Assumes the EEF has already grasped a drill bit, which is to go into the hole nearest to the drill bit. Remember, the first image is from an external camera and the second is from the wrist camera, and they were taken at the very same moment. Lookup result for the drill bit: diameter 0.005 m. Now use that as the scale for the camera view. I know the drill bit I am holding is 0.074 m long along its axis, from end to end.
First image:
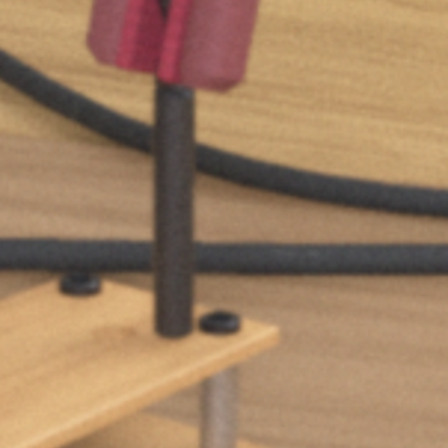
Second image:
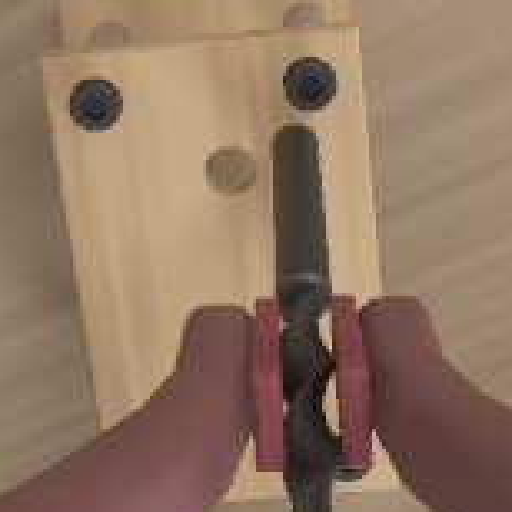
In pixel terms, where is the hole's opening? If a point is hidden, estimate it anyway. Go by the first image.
(113, 332)
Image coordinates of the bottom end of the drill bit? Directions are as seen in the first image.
(173, 334)
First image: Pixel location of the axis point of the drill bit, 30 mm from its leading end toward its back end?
(174, 115)
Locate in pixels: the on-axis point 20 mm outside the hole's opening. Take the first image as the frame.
(112, 188)
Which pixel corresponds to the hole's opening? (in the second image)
(230, 171)
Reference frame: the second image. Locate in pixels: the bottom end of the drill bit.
(295, 143)
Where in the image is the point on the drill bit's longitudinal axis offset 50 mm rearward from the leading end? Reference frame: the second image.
(310, 405)
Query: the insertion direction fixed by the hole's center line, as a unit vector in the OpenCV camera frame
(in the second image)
[0.05, -0.36, 0.93]
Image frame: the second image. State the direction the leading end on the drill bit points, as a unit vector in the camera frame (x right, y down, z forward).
[0.05, -0.36, 0.93]
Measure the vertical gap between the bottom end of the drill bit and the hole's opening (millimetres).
1 mm
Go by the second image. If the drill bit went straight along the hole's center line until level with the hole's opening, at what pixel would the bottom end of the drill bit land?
(294, 141)
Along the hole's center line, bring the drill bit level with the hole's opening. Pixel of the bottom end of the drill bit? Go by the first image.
(173, 339)
